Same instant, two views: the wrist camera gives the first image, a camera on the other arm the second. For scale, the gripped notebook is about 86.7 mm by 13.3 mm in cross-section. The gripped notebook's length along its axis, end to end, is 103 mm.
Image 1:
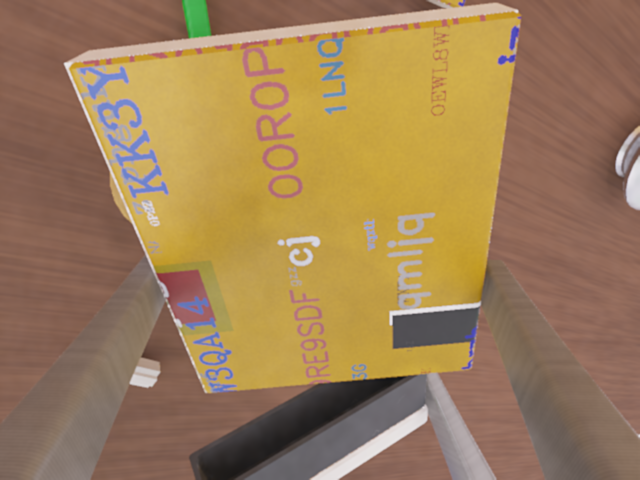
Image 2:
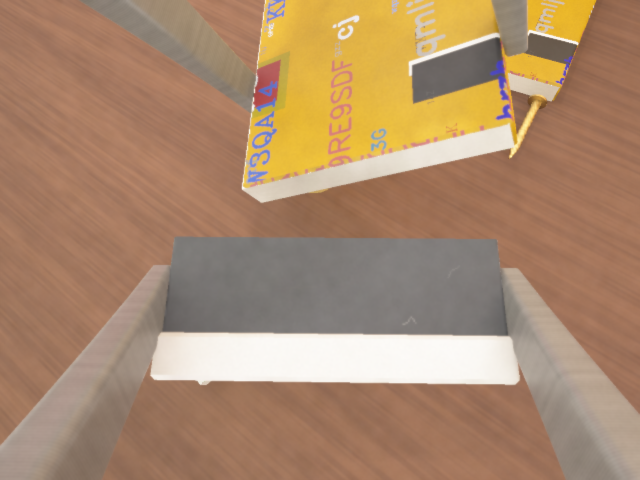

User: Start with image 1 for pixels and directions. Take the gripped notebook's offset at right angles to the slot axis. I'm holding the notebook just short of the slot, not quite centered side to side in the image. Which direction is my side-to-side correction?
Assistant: Leftward.

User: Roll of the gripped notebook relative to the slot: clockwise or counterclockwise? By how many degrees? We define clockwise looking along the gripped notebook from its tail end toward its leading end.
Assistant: 27° clockwise

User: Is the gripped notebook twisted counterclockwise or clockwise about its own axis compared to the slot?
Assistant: clockwise

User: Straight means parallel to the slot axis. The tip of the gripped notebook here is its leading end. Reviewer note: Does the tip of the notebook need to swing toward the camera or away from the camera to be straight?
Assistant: The tip needs to swing 4° away from the camera.

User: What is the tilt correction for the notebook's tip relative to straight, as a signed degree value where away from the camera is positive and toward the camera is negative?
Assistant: +4°

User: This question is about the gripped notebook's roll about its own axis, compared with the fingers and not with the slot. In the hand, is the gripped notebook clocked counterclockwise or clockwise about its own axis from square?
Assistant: counterclockwise
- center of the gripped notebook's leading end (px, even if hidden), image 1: [336, 366]
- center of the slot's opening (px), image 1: [315, 409]
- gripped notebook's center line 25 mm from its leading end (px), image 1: [329, 313]
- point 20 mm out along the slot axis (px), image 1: [308, 378]
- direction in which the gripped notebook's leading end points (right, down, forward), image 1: [0.10, 0.81, 0.57]
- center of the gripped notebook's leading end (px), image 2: [364, 170]
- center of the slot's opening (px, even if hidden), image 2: [334, 247]
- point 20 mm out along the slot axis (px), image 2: [335, 186]
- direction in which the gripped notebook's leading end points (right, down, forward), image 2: [-0.04, 0.93, -0.36]
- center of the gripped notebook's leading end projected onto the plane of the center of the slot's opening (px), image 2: [366, 243]
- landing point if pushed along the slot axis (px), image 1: [341, 405]
